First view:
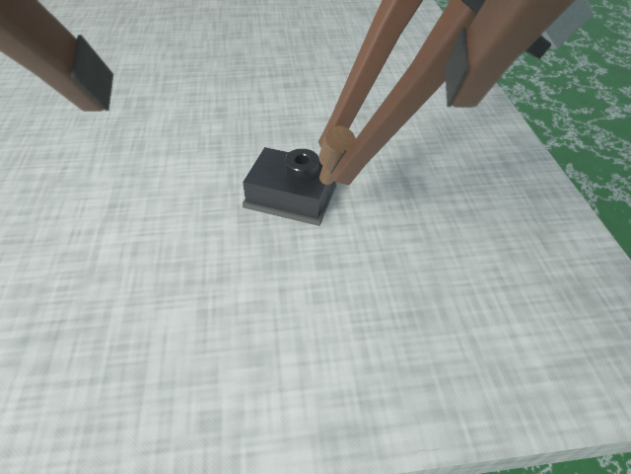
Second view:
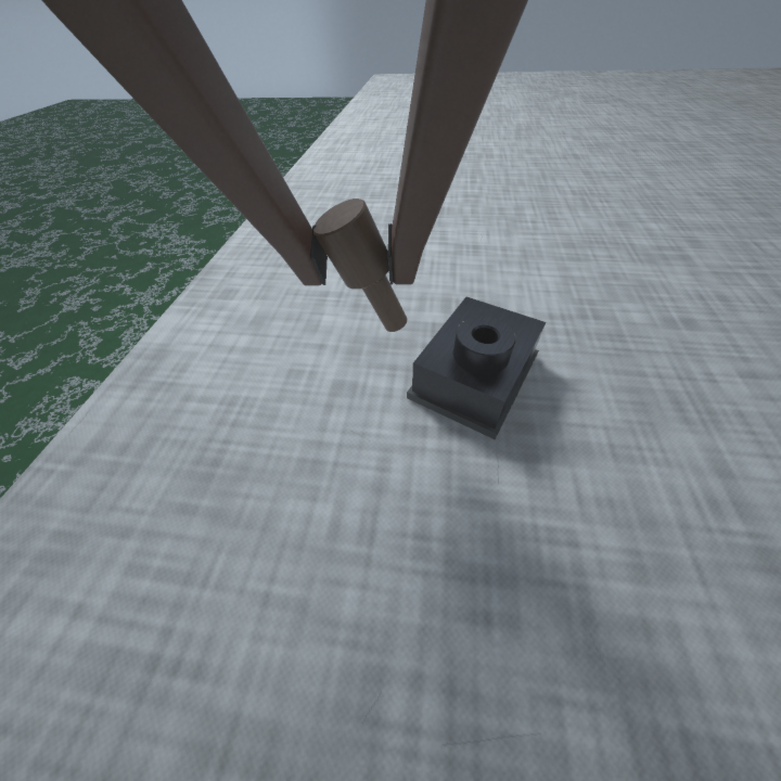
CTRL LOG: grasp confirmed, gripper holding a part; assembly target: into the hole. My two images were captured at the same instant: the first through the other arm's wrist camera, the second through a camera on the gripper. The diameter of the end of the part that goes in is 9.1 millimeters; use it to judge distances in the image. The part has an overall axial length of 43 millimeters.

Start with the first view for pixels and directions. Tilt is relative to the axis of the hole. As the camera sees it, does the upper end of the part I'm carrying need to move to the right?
No
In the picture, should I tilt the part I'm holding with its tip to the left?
No
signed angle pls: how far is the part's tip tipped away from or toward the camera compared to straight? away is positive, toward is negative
+20°
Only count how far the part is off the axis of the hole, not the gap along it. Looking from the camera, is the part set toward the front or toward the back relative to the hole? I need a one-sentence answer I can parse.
It is set toward the front.
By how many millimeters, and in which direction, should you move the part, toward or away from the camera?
33.5 mm away from the camera
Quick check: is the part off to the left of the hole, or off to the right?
It's off to the right.
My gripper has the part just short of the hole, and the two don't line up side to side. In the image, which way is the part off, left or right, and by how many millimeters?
Right, 16.3 mm
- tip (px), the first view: (326, 178)
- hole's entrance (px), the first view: (302, 158)
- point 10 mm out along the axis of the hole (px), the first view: (302, 147)
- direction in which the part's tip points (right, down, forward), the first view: [-0.14, 0.35, 0.92]
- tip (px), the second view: (396, 323)
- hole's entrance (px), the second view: (485, 334)
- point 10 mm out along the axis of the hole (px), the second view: (490, 314)
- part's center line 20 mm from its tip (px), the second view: (373, 280)
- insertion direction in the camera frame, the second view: [0.03, 0.64, 0.76]
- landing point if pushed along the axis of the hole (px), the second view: (396, 347)
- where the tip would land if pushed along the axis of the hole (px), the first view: (326, 193)
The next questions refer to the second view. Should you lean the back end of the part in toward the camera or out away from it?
away
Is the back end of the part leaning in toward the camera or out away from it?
toward
